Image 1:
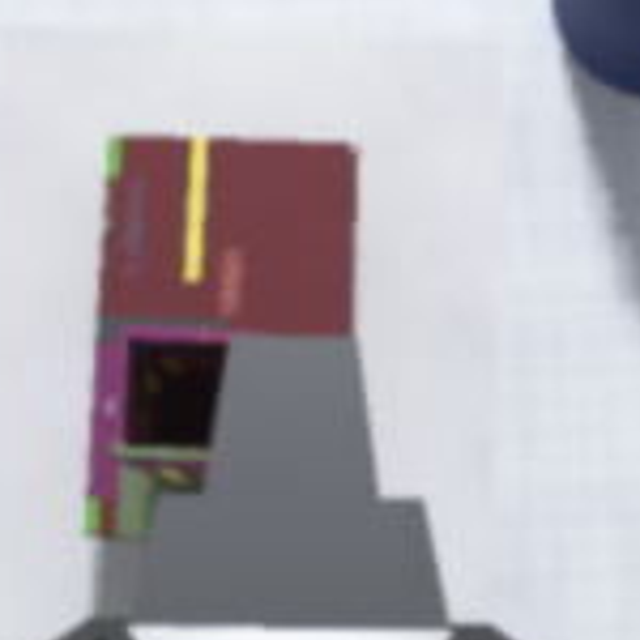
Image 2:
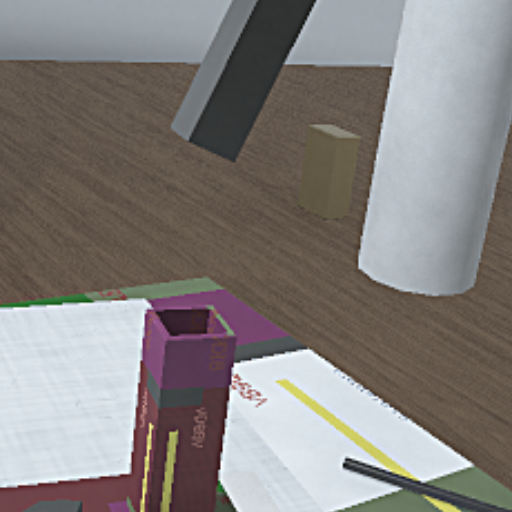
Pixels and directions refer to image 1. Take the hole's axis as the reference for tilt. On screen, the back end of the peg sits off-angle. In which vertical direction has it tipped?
Down
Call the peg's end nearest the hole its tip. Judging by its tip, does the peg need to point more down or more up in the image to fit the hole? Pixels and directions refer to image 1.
down
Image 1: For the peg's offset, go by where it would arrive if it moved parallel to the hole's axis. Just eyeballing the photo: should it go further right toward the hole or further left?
It should go further left.
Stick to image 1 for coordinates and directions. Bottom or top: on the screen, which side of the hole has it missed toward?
bottom
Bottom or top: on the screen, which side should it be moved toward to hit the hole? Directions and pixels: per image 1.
top
